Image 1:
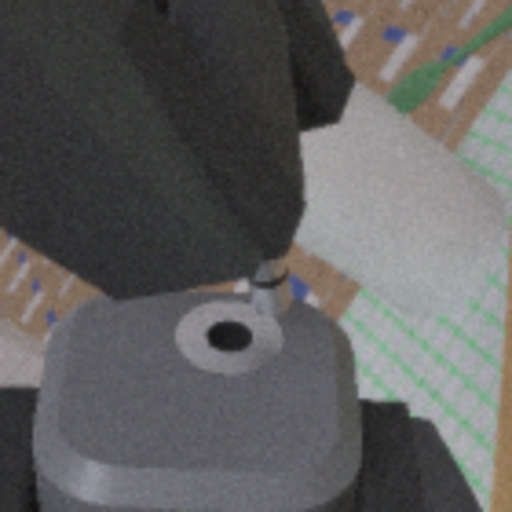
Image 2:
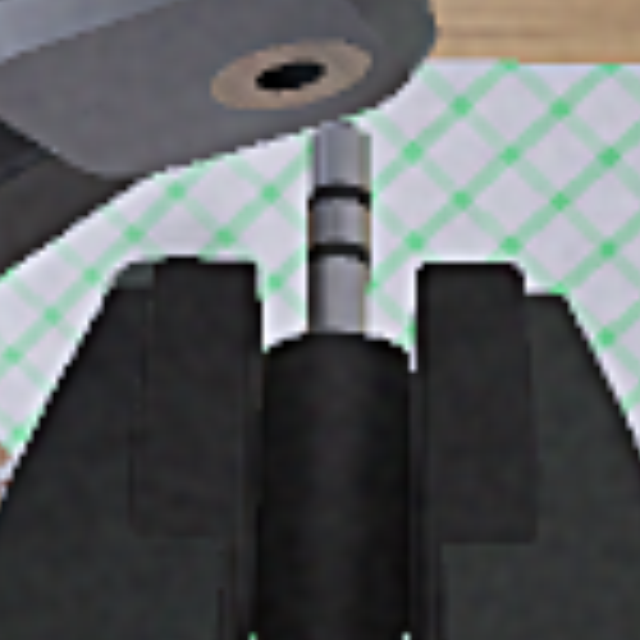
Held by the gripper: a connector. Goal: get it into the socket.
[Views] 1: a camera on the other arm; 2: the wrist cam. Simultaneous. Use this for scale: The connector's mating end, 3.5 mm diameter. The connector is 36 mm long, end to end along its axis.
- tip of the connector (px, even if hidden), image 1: (272, 304)
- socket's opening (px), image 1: (229, 336)
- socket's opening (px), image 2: (290, 75)
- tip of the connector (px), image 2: (340, 131)
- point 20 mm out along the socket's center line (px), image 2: (357, 415)
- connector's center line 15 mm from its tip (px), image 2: (336, 375)
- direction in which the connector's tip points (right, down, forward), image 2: [0.03, -0.91, 0.40]
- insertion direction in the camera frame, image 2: [-0.18, -0.94, 0.30]
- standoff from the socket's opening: 2.7 mm
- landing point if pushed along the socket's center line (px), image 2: (331, 87)
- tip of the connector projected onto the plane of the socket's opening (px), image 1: (270, 327)
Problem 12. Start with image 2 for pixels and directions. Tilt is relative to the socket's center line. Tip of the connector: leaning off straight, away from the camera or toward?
Away
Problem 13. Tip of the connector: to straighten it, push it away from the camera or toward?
Toward
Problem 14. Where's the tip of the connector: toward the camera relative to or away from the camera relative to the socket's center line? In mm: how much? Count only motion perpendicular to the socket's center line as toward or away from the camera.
3.1 mm away
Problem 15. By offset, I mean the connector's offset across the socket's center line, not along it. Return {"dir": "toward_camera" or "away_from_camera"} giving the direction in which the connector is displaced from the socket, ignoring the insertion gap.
{"dir": "away_from_camera"}
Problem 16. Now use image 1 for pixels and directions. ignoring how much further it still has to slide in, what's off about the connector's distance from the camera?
it's too far
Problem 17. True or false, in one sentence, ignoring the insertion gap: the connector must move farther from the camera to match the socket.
False, it must not move farther from the camera.
